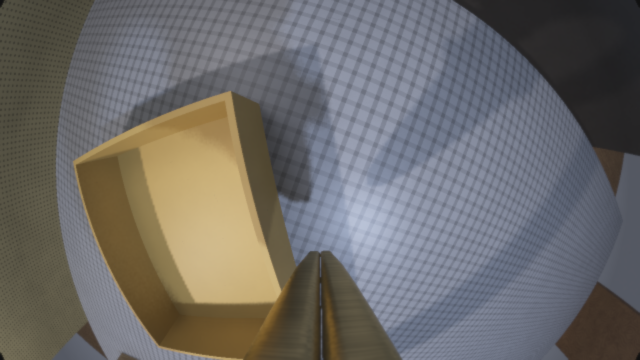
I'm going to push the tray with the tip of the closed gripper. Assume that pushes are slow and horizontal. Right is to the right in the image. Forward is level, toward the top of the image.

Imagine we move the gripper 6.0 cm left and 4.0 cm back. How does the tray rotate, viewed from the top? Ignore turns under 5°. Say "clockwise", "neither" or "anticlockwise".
clockwise

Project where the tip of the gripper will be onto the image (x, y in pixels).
[232, 302]

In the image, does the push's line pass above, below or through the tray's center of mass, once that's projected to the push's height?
Below it

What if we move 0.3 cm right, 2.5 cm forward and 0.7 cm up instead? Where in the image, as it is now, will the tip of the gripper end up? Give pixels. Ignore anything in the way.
[326, 222]

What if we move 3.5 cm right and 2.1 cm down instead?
[372, 240]
